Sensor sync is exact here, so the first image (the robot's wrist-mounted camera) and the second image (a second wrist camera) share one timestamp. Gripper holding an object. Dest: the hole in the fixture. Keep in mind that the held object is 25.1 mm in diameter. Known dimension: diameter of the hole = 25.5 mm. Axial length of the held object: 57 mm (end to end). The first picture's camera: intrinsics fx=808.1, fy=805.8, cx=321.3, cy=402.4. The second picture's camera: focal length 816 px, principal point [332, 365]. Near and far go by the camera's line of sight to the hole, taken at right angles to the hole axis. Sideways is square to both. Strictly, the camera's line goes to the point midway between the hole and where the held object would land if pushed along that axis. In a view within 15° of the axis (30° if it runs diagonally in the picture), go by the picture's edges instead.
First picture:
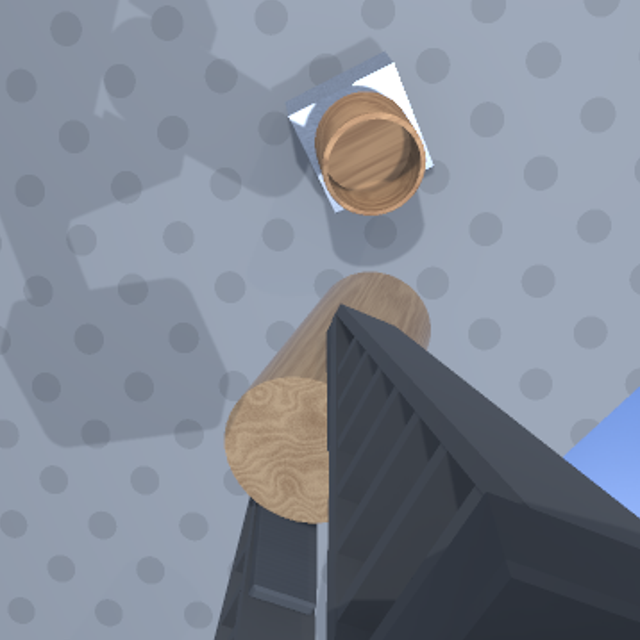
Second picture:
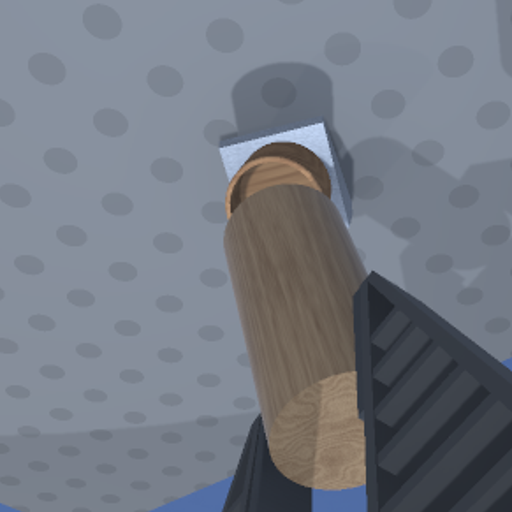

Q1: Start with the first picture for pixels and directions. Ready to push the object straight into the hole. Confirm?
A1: Not yet. Swing the object's tail end 15 degrees right and 17 degrees to the far side, pivoting on its tip. Move the object 14.0 mm right and 8.6 mm to the near side. Then push it straight in.
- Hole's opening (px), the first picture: [374, 166]
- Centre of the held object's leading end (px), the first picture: [372, 328]
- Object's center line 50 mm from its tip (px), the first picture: [314, 431]
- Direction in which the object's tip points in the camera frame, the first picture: [0.24, -0.41, 0.88]
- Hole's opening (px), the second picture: [274, 207]
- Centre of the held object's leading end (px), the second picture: [284, 239]
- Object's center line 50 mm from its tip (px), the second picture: [339, 401]
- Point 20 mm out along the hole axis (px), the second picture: [262, 228]
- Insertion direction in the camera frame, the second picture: [0.09, -0.44, 0.89]
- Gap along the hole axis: 63.4 mm
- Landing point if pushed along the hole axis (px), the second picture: [317, 168]
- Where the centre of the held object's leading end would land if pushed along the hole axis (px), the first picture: [337, 214]
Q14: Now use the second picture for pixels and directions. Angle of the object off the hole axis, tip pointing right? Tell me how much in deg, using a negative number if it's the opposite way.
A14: -22
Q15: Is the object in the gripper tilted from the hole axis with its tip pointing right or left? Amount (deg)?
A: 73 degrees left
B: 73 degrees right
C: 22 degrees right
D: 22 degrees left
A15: D
